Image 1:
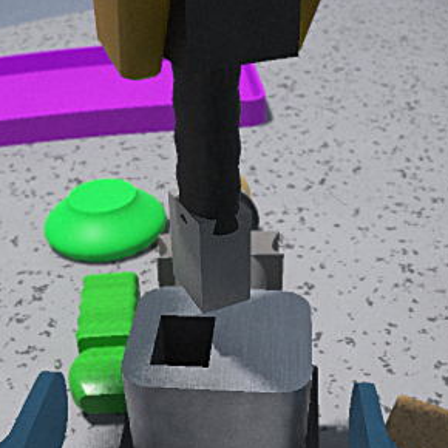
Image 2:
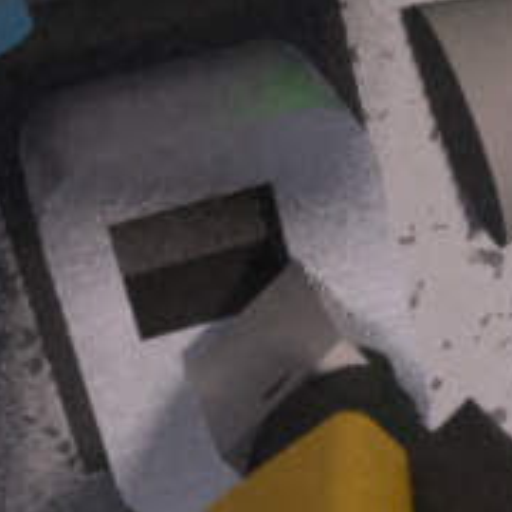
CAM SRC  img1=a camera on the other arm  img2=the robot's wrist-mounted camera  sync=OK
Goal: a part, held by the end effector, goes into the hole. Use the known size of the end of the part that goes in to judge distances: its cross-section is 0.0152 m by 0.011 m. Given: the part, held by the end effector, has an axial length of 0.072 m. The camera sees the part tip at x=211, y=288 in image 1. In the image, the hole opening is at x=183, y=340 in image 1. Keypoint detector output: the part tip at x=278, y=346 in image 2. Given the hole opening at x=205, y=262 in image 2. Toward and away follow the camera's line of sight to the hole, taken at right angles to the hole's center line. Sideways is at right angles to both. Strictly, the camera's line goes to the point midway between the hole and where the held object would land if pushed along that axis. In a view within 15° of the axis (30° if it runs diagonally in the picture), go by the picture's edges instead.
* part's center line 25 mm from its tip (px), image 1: x=208, y=185
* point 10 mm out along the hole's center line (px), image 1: x=181, y=304
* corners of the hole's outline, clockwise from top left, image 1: x=161, y=314, x=215, y=316, x=208, y=367, x=149, y=364
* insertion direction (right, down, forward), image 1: [0.00, 0.72, 0.69]
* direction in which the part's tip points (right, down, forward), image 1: [0.00, 0.72, 0.69]
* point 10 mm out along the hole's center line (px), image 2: x=221, y=297
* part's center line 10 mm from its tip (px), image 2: x=298, y=386
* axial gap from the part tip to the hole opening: 11.3 mm
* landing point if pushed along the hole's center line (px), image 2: x=258, y=305
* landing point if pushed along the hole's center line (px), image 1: x=212, y=328
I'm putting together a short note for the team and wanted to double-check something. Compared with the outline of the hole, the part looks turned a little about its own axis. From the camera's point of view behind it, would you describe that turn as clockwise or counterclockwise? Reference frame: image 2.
Counterclockwise
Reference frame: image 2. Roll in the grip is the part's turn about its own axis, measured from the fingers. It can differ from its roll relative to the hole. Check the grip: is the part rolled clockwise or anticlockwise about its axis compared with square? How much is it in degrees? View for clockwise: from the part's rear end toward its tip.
0°
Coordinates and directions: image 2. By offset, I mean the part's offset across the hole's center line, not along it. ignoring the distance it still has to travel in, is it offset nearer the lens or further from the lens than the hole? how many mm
further from the lens, 6.6 mm
